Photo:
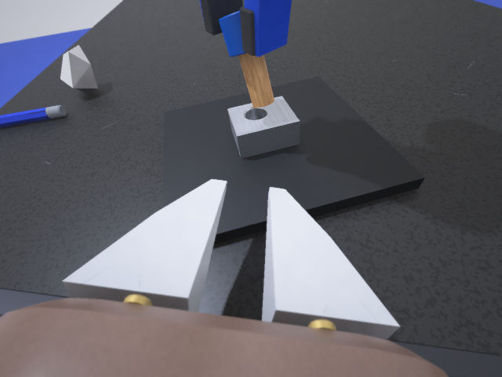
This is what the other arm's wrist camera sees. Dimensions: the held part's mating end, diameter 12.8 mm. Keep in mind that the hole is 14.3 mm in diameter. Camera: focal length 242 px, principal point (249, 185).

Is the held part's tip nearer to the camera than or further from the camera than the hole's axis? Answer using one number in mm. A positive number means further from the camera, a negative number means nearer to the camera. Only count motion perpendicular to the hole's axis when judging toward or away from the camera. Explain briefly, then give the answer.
Tip at (263, 103), hole at (255, 112)
Gap along the axis ≈ 11.3 mm
Pushed straight in, it lands at (265, 120)
Its miss has a component of 8.5 px nearer to the camera
Scale that way ≈ 0.88 px/mm
Offset = 8.5 / 0.88 = 9.7 mm
So: -9.7
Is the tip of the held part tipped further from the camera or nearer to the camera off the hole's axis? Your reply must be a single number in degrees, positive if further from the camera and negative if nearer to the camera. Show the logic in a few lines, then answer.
If it were straight, the held part would be seen about 61° from end-on
It's seen about 75° from end-on
Its back end leans 75 - 61 = 14° further from the camera, so its tip points nearer to the camera
So: -14
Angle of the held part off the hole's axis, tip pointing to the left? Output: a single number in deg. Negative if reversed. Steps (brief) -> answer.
Tip at (263, 103)
30 mm back along its center line: (248, 46)
If it were straight, that would be at (259, 47)
The difference has a component of 10.2 px to the left
At about 2.01 px/mm, that's 10.2 / 2.01 = 5.1 mm
Its back end leans asin(5.1 / 30) = 10° that way, so its tip points to the right
So: -10
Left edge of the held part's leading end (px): (253, 106)
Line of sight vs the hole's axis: 59 degrees
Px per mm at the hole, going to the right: 1.6
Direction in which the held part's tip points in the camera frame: [0.29, 0.80, 0.53]
